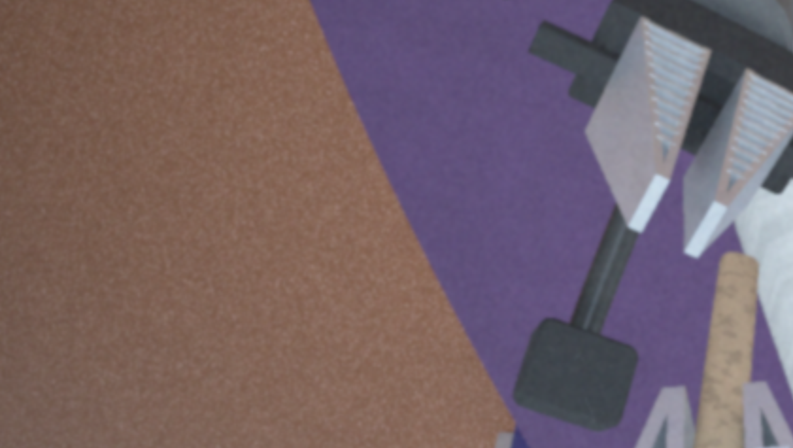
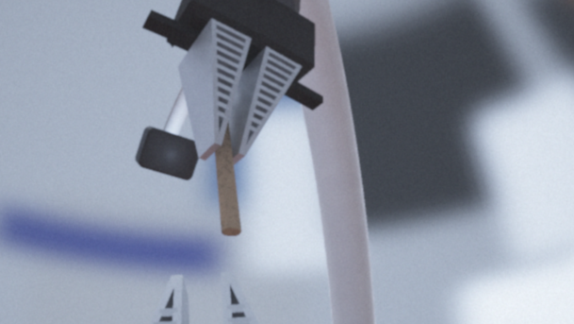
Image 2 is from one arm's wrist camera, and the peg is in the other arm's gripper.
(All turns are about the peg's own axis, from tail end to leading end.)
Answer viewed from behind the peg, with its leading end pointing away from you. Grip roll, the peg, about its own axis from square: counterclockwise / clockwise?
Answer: Clockwise

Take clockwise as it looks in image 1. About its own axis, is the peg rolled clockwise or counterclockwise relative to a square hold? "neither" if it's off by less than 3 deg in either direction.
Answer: Clockwise

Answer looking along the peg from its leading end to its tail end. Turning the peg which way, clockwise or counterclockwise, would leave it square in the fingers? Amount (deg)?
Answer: 17 deg clockwise

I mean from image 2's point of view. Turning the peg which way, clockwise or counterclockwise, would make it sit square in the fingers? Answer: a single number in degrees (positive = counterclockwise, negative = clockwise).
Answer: -17
